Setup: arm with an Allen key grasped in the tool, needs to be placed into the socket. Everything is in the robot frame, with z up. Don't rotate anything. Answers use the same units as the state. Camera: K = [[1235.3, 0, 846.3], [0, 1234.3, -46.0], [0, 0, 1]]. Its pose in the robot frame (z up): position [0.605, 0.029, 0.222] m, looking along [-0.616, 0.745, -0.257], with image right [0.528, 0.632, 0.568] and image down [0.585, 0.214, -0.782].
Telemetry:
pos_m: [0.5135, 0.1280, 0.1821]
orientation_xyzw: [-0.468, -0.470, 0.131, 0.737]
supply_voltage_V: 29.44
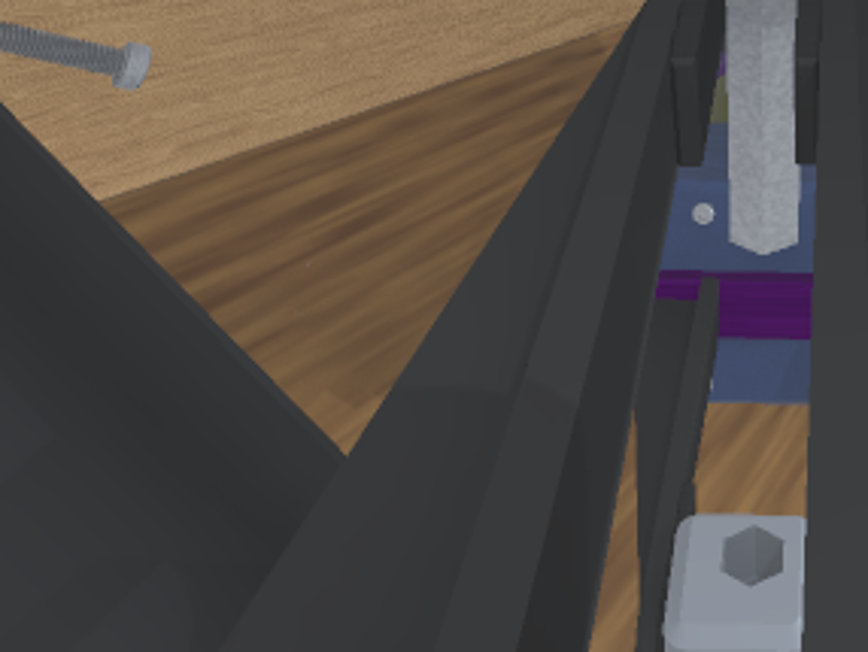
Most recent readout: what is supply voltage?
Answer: 29.44 V
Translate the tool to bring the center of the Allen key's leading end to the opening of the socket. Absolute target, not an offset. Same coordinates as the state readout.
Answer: [0.5259, 0.1571, 0.1318]
